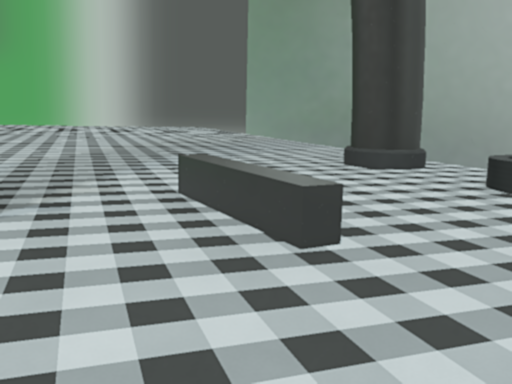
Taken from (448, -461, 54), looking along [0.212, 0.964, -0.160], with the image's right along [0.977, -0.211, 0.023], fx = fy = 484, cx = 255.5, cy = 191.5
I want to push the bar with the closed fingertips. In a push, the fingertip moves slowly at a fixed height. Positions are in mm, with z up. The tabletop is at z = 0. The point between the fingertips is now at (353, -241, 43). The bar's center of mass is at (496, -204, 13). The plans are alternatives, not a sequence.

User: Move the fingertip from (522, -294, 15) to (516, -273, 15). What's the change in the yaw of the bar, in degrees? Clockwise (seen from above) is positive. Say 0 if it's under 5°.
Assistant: 0

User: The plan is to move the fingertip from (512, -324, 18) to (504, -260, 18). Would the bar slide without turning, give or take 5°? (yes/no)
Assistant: yes

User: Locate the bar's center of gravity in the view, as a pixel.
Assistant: (241, 189)
